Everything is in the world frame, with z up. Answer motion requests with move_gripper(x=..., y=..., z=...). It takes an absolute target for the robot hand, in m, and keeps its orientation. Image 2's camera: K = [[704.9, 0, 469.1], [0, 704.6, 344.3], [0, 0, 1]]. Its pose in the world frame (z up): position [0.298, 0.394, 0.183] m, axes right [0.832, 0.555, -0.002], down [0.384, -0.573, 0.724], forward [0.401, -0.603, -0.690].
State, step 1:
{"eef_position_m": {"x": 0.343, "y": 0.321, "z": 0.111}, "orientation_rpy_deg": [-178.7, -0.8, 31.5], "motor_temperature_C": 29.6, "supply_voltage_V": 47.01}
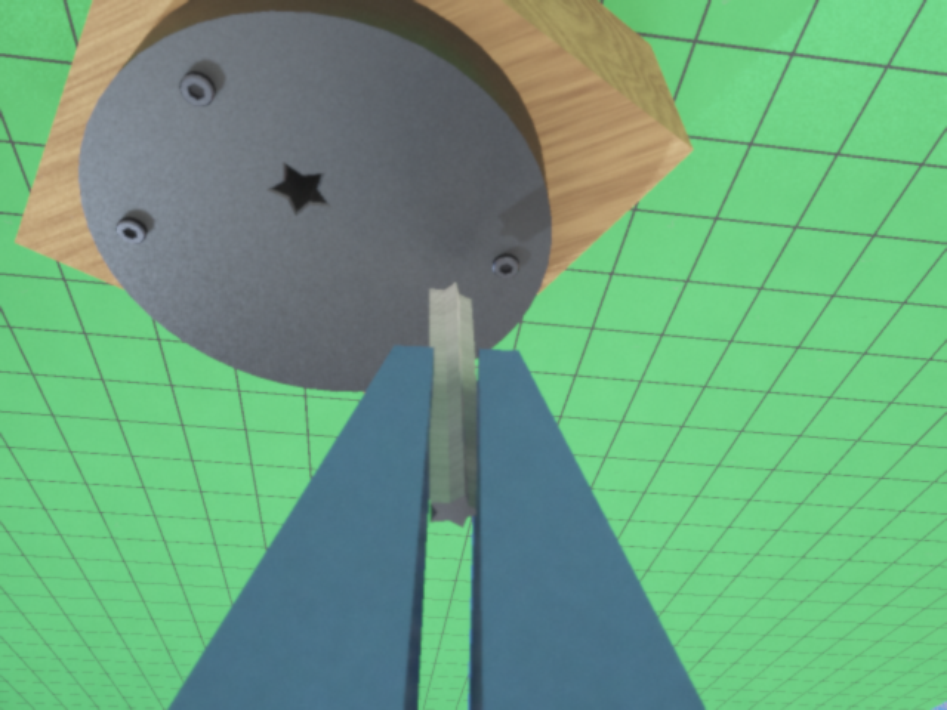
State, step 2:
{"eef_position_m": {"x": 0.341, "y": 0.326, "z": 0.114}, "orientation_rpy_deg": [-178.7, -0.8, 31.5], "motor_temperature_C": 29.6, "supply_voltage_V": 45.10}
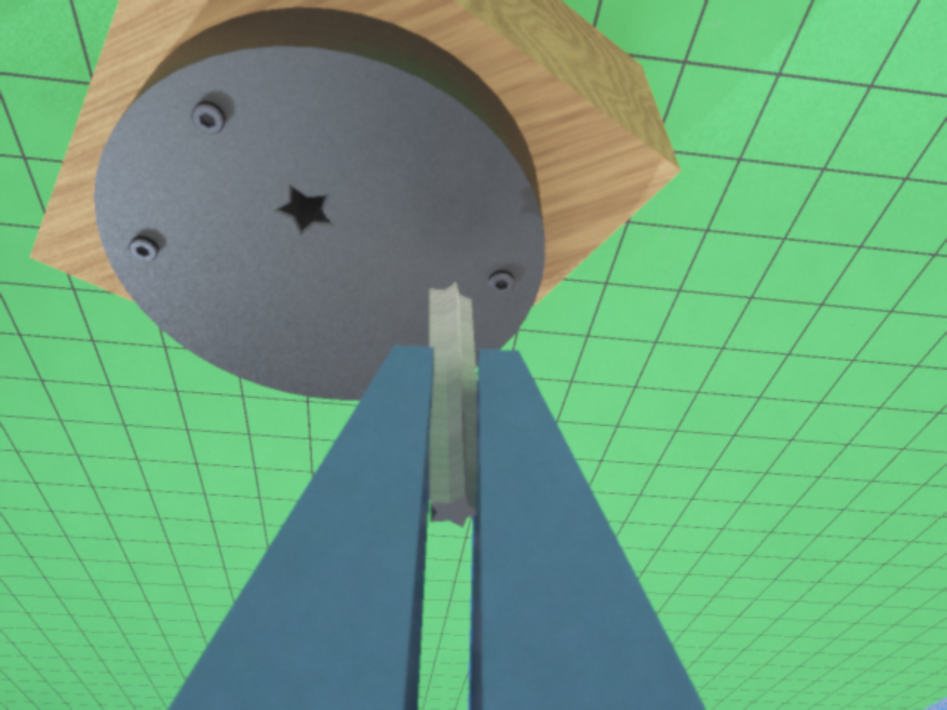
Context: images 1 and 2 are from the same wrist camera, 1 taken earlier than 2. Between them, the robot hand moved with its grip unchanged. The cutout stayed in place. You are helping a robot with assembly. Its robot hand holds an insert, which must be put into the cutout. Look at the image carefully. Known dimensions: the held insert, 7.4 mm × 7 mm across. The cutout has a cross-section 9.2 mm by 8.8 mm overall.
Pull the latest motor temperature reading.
29.6 C

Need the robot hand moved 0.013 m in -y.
move_gripper(x=0.341, y=0.313, z=0.114)
